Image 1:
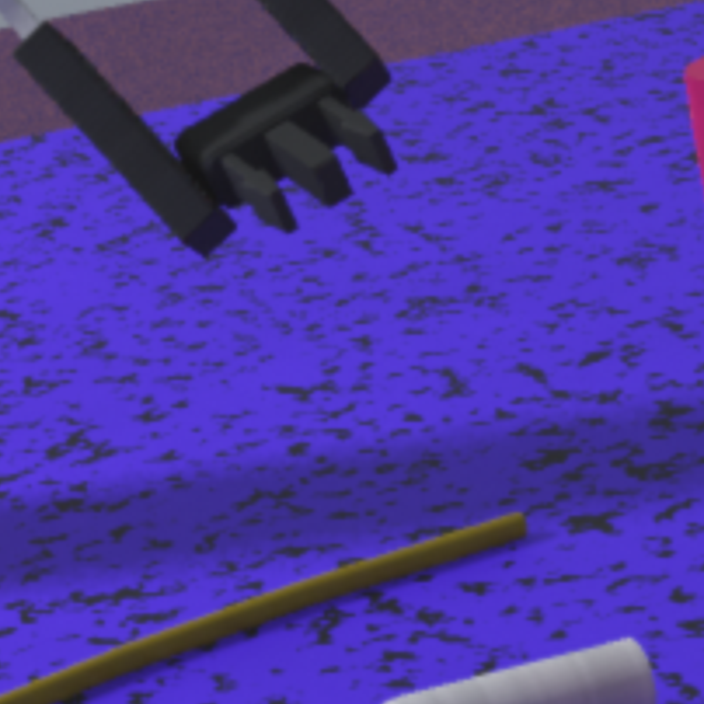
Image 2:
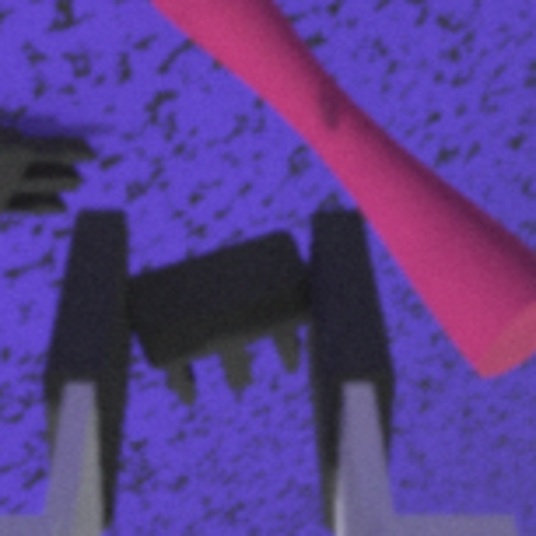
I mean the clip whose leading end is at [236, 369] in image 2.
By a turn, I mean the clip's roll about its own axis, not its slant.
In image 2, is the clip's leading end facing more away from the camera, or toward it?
away
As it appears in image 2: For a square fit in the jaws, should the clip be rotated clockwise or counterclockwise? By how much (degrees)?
clockwise, 17 deg
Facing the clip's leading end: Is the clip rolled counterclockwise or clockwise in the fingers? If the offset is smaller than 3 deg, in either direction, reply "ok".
clockwise
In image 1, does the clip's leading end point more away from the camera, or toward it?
toward
